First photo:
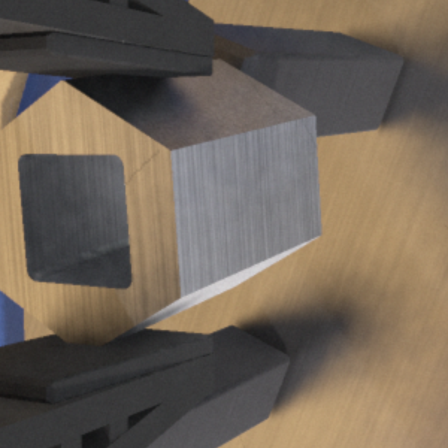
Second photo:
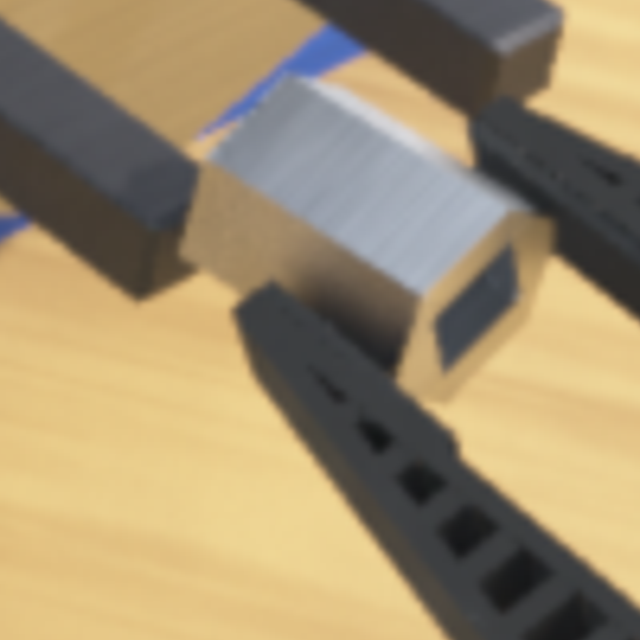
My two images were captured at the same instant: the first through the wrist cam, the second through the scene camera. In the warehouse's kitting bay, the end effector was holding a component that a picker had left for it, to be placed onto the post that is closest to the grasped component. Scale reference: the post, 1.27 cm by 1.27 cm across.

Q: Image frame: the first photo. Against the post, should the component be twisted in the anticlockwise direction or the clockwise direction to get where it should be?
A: clockwise

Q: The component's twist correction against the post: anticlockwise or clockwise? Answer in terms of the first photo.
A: The twist correction is clockwise.

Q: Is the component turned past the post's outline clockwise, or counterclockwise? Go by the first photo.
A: counterclockwise

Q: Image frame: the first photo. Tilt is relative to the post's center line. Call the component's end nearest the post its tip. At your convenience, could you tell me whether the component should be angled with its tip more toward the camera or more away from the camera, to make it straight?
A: Away

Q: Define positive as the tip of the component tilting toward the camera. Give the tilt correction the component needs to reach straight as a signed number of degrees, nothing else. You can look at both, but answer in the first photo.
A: -2

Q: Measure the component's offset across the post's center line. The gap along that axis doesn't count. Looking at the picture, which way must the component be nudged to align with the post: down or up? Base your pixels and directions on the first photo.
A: Up

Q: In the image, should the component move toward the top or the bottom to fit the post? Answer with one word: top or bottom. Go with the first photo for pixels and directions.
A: top

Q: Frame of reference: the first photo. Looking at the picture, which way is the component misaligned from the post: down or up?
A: Down

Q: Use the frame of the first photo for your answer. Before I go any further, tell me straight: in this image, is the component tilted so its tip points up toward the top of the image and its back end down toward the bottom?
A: Yes

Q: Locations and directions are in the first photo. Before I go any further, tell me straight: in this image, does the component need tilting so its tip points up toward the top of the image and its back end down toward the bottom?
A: No

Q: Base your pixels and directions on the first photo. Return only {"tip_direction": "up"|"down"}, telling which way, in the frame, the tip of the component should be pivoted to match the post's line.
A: {"tip_direction": "down"}

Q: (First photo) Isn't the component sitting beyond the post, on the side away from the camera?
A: No

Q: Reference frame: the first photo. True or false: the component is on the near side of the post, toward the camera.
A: True
